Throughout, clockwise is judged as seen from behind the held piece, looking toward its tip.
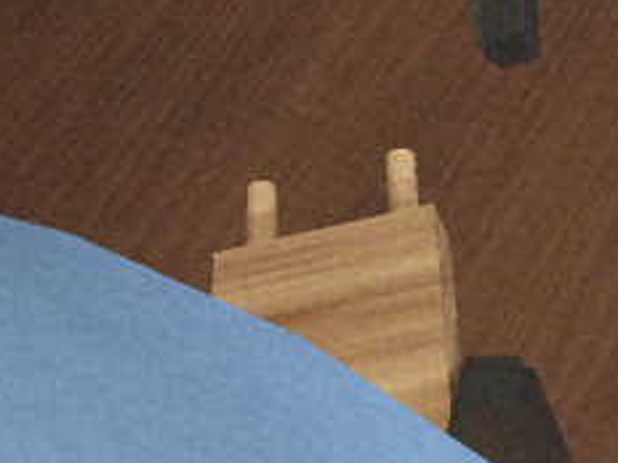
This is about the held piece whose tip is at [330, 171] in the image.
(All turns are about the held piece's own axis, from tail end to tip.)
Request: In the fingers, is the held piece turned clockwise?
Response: no
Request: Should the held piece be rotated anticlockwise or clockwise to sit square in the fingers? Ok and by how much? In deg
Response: 11.9° clockwise
